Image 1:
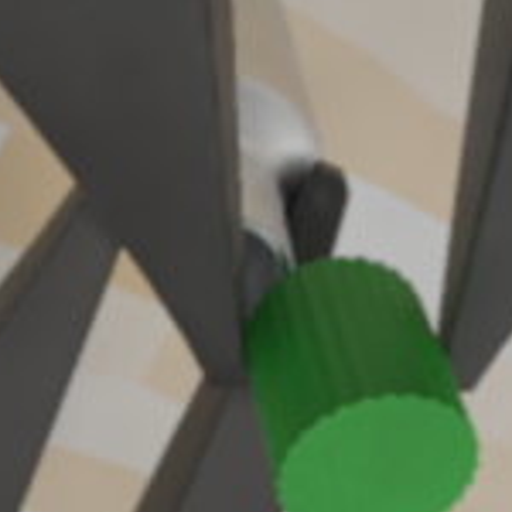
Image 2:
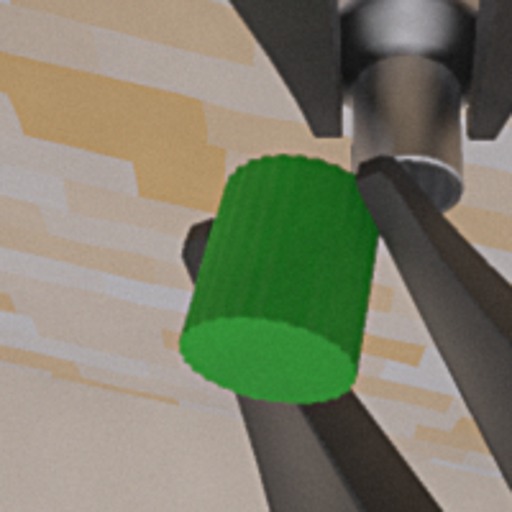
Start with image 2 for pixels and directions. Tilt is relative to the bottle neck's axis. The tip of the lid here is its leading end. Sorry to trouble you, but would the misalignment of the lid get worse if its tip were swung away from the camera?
Yes
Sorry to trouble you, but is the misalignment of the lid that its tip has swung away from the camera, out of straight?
Yes
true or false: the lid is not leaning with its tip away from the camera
false
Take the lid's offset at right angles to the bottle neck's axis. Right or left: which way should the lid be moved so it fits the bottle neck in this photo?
right
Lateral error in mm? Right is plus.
-14.1 mm
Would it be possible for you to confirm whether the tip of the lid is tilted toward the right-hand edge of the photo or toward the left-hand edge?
It is tilted toward the right-hand edge.
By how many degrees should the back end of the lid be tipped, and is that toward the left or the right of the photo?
7°, toward the right.
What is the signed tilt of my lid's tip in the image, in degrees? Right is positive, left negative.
7°
